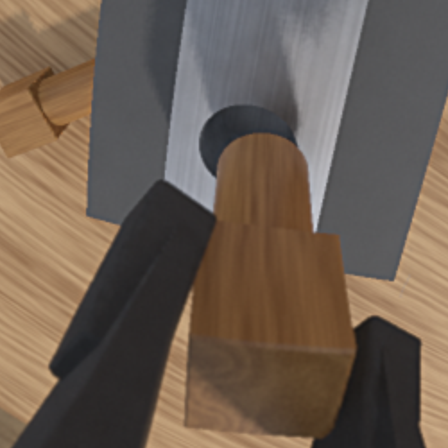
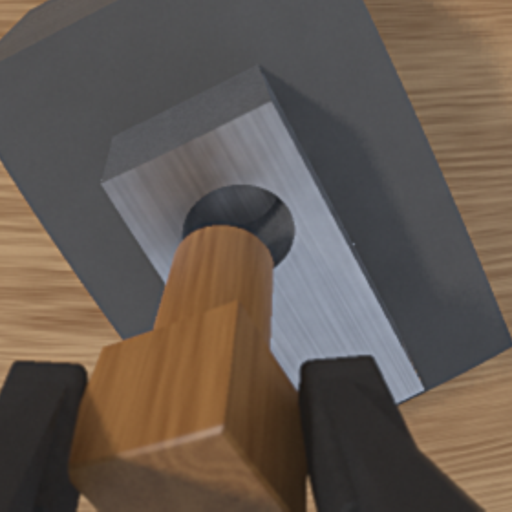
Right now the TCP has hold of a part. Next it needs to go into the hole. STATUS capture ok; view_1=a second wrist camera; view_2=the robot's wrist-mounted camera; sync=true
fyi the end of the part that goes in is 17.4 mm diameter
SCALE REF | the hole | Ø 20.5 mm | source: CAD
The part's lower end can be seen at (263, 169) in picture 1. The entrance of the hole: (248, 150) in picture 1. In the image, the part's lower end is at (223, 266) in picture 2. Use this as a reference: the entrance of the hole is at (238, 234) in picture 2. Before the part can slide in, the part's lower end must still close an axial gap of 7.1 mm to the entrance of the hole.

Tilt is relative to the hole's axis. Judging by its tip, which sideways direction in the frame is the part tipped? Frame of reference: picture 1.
Left
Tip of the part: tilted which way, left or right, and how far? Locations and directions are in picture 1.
7° to the left
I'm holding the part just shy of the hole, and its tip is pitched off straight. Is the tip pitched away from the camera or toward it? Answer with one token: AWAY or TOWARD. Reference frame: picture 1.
TOWARD
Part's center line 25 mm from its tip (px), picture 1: (262, 254)
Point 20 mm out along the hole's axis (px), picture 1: (232, 203)
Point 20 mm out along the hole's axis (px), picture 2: (247, 295)
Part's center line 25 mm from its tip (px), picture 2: (209, 355)
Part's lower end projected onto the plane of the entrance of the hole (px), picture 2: (221, 245)
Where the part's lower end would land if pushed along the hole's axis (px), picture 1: (267, 151)
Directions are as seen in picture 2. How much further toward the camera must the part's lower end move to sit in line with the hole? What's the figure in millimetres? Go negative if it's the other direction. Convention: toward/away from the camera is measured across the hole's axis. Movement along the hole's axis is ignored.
2
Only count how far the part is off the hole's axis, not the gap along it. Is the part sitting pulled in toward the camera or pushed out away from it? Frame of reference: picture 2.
Pushed out away from the camera, 2 mm.
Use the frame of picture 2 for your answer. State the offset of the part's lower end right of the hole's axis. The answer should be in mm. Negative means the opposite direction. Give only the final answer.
-3
